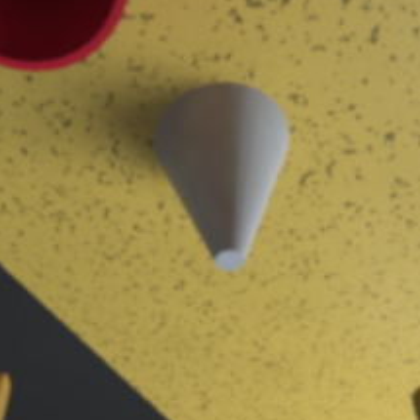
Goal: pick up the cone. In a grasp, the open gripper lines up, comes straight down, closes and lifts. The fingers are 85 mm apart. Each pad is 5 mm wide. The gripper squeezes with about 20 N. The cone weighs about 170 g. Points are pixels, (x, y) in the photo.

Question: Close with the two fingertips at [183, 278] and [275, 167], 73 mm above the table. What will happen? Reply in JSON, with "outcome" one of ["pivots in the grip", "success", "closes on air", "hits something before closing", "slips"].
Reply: {"outcome": "success"}
